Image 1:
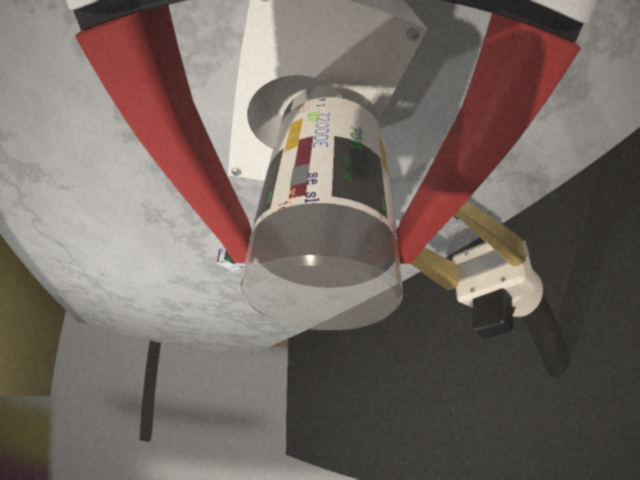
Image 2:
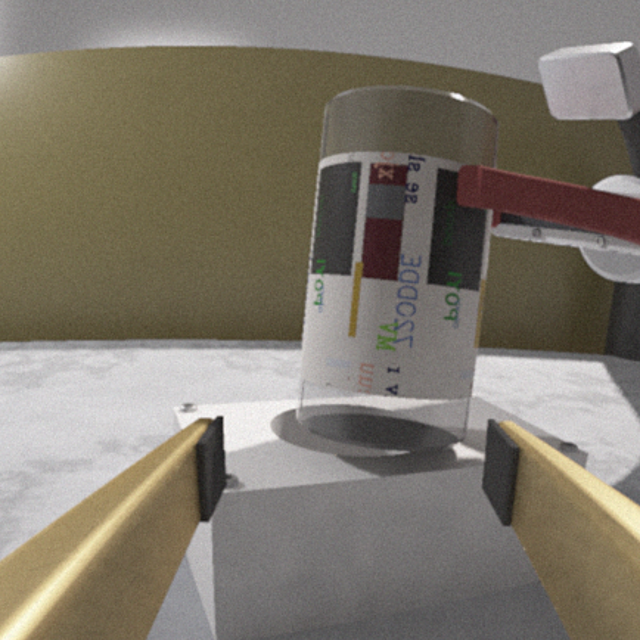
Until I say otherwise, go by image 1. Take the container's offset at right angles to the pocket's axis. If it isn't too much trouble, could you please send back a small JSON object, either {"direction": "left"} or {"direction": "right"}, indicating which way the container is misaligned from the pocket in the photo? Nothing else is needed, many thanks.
{"direction": "right"}
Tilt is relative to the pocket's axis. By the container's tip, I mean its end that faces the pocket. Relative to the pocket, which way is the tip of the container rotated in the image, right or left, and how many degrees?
Right, 4 degrees
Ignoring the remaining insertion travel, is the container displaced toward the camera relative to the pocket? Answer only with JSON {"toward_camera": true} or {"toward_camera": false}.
{"toward_camera": false}
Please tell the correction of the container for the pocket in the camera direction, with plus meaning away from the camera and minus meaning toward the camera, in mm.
-2.4 mm
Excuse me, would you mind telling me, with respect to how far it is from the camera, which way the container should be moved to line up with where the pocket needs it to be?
Nearer the camera
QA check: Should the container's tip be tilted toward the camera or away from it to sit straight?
The tip should be tilted 5° toward the camera.
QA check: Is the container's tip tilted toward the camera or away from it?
The tip is tilted 5° away from the camera.
